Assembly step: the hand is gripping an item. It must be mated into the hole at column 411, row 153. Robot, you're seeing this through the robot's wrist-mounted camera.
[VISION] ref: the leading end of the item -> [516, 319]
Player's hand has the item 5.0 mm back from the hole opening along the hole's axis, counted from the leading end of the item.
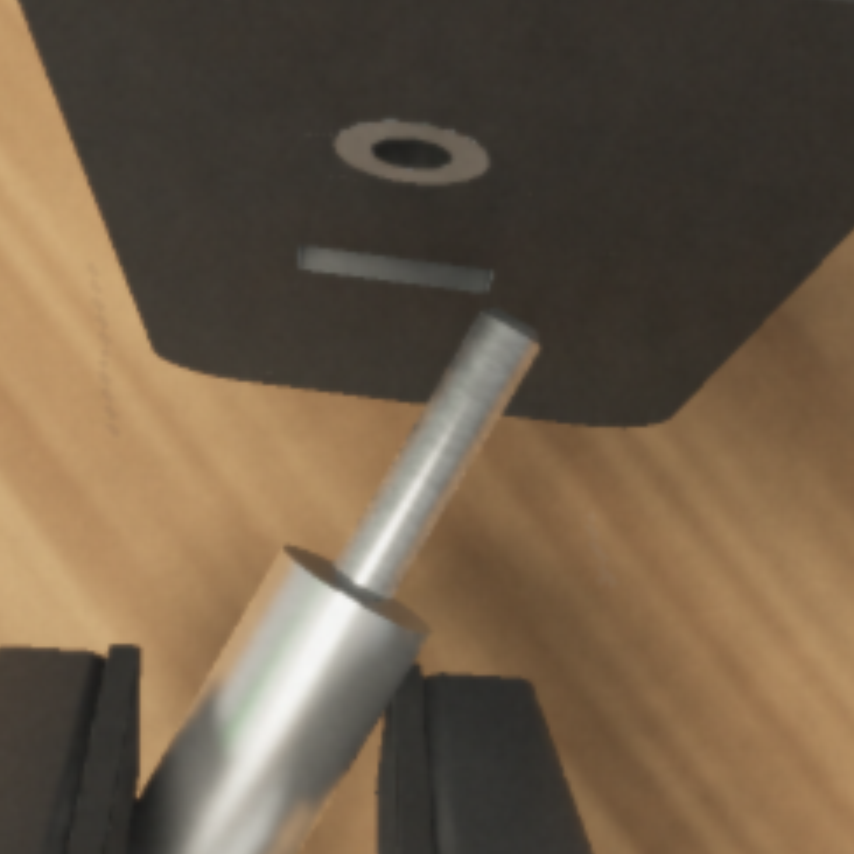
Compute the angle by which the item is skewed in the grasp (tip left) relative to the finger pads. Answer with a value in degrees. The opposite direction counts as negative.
-26
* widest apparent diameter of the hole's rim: 82 px
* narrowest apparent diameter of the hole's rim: 31 px
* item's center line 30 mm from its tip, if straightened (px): [451, 846]
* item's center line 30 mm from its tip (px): [257, 759]
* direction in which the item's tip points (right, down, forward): [0.50, -0.85, -0.17]
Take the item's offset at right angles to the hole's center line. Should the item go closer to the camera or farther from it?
Closer
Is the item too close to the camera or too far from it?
Too far
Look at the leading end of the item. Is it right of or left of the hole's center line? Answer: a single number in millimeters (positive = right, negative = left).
+7
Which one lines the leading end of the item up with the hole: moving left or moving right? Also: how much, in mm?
left, 7 mm
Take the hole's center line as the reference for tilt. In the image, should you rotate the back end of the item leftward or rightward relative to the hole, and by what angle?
Rightward, 23°
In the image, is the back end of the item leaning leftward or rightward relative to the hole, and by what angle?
Leftward, 23°
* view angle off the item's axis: 88 degrees
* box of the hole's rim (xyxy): [370, 136, 452, 169]
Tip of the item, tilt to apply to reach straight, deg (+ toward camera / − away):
-15°
